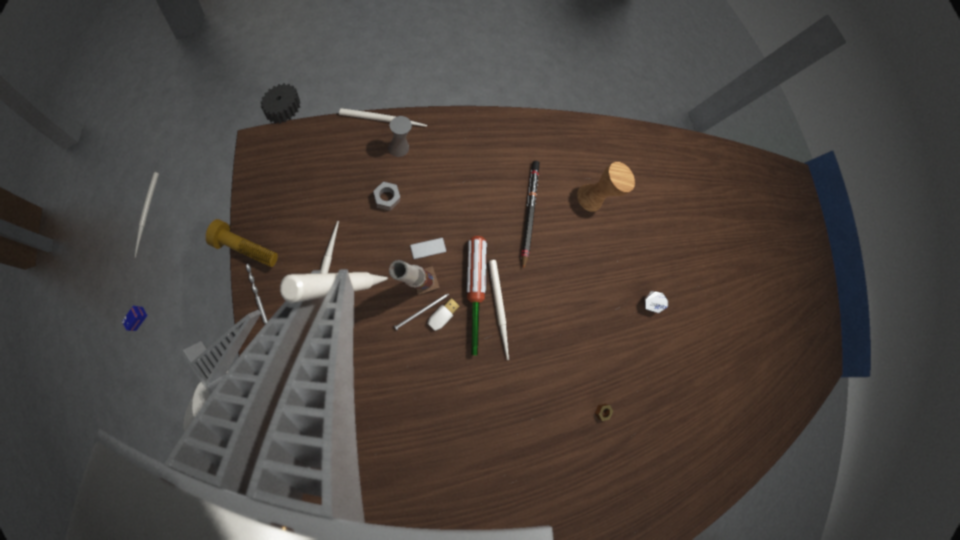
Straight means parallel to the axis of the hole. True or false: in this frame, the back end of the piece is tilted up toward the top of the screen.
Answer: False
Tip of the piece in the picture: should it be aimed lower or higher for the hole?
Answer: lower
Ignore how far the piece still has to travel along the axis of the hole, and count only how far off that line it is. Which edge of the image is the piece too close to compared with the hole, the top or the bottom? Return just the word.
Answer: bottom
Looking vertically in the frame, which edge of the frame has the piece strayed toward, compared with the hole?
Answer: The bottom edge
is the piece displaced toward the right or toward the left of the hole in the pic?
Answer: toward the left
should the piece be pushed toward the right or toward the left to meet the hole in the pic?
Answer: toward the right
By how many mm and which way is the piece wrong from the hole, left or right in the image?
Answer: 2.1 mm left
